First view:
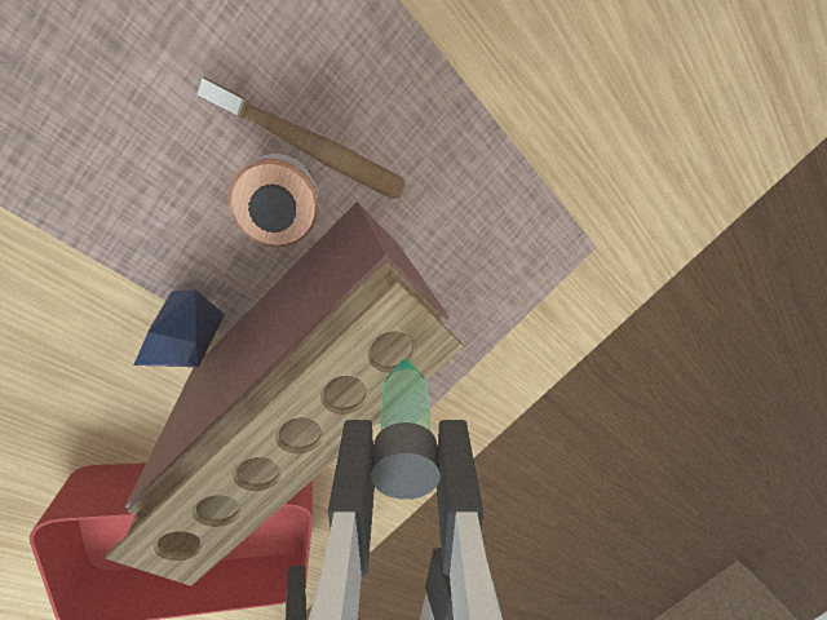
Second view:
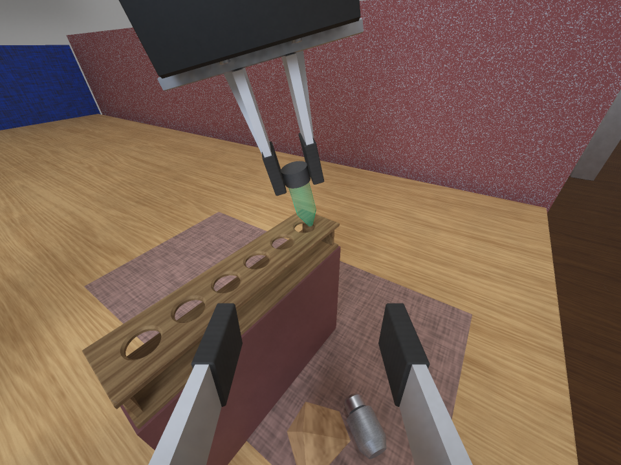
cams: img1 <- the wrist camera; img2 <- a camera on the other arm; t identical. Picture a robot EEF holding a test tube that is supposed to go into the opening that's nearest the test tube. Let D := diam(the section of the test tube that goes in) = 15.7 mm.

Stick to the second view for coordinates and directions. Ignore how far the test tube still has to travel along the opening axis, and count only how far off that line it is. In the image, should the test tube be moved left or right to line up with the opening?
Left
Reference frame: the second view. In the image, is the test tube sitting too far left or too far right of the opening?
Right
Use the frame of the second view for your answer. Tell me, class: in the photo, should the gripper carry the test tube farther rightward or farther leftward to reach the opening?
It should carry it farther leftward.
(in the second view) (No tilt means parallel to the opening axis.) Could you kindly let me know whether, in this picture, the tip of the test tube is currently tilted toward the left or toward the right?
The tip is tilted toward the right.
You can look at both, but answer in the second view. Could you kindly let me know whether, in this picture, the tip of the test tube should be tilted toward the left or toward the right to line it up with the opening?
The tip should be tilted toward the left.
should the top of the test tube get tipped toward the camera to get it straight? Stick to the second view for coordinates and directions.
no
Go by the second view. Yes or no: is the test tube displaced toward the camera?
Yes
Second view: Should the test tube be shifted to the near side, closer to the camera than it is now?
No
